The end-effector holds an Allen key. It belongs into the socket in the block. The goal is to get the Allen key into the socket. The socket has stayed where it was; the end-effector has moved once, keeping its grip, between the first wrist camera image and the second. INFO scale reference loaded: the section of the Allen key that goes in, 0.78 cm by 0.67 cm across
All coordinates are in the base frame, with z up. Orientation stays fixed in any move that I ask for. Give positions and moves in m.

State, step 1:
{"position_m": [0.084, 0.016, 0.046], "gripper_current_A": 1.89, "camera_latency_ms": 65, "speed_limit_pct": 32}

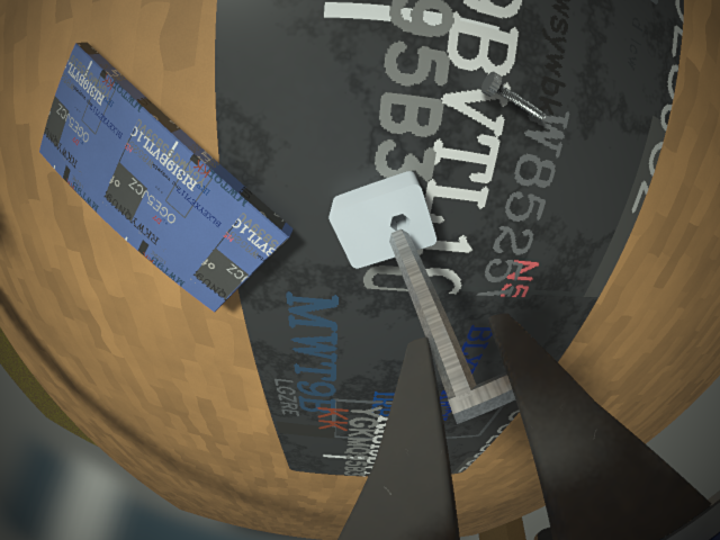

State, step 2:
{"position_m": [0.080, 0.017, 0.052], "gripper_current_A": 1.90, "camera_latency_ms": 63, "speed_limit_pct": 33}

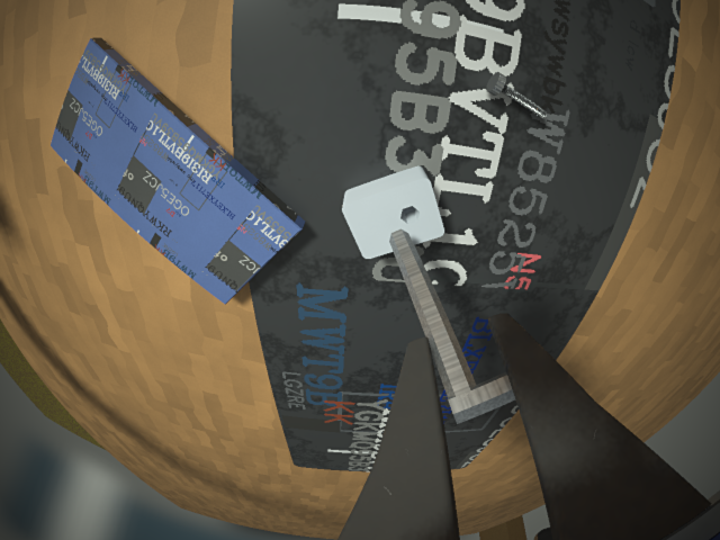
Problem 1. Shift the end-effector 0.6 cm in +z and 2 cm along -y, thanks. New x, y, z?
[0.080, -0.003, 0.058]
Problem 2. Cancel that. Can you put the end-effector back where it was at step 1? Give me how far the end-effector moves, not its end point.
[0.004, -0.001, -0.006]
